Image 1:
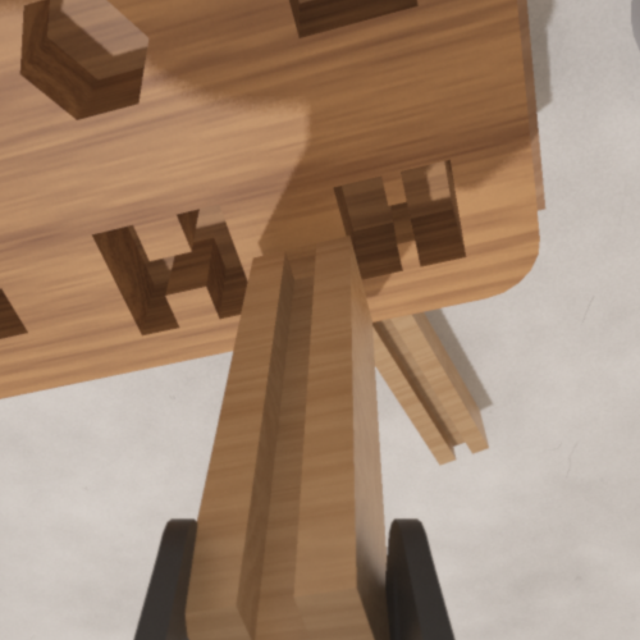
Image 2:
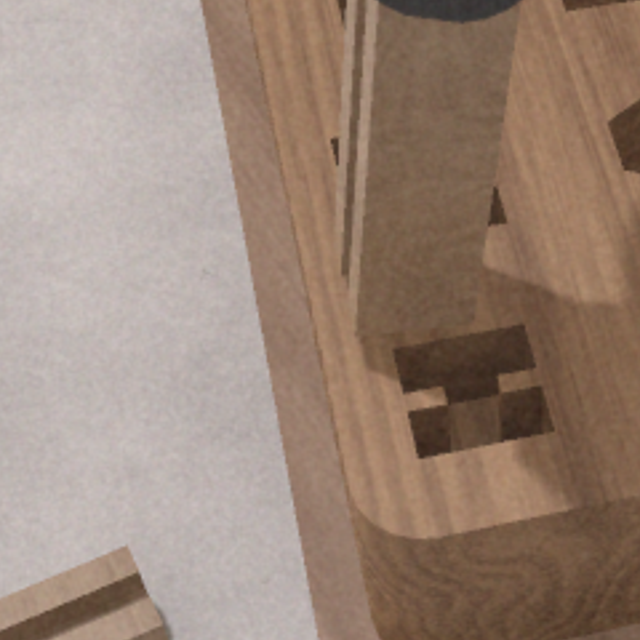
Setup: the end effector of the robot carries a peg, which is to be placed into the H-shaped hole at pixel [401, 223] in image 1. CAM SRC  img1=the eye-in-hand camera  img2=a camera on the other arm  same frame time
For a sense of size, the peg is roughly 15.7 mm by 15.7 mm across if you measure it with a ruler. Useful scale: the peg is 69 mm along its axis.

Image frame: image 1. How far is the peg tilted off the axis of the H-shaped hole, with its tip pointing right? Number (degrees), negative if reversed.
2
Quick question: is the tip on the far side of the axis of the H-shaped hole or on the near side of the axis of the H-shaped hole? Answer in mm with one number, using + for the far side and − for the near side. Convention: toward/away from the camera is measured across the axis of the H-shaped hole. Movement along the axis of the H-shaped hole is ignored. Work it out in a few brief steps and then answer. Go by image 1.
Image 1: tip at (313, 289), H-shaped hole at (401, 223)
Image 2: tip at (403, 284), H-shaped hole at (472, 389)
Let g be the gap along the axis, d the offset away from image 1's camera, and s the offset to the right in image 1
s ≈ -14.9 mm
In image 1 it looks 7.6 mm out along the axis: 0.52 g + 0.85 d + 0.09 s = 7.6
In image 2 it looks -8.4 mm across the axis (right is positive): -1.0 d + 0.02 s = -8.4
Solving: g = 4.0 mm, d = 8.1 mm
So: 8.1
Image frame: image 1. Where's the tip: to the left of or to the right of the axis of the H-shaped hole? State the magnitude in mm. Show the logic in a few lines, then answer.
Tip at (313, 289), H-shaped hole at (401, 223)
Gap along the axis ≈ 4.3 mm
Pushed straight in, it lands at (313, 274)
Its miss has a component of 92.9 px left
Scale that way ≈ 6.23 px/mm
Offset = 92.9 / 6.23 = 14.9 mm
So: Left, 14.9 mm
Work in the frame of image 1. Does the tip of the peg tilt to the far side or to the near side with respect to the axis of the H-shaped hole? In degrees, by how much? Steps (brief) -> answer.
If it were straight, the peg would be seen about 36° from end-on
It's seen about 28° from end-on
Its rear end leans 36 - 28 = 8° to the near side, so its tip points to the far side
So: Far side, 8°
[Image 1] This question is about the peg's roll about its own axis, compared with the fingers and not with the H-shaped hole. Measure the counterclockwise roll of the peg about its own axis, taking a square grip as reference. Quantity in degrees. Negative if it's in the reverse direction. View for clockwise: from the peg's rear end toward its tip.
15
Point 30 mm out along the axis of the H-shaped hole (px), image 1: (424, 344)
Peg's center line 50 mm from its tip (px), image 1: (299, 508)
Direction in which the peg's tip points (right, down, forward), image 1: [0.05, -0.52, 0.85]
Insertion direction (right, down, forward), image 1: [0.01, -0.62, 0.78]
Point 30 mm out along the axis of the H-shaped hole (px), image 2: (463, 243)
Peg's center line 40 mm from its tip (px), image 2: (424, 62)
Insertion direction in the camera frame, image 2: [-0.04, 0.59, 0.81]
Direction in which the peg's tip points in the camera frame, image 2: [-0.16, 0.62, 0.77]
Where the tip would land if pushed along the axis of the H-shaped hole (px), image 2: (405, 304)
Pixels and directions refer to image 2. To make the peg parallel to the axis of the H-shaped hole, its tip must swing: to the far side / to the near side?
Far side
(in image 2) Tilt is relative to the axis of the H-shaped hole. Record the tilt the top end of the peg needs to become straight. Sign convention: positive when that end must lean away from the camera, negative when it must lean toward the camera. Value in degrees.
-2°
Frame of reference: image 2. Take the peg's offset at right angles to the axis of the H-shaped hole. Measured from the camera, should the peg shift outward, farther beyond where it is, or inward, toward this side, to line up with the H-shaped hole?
Inward
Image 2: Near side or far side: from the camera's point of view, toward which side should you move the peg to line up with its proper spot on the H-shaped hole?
Near side
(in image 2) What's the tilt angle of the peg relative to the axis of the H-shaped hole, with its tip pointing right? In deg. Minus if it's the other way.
-7
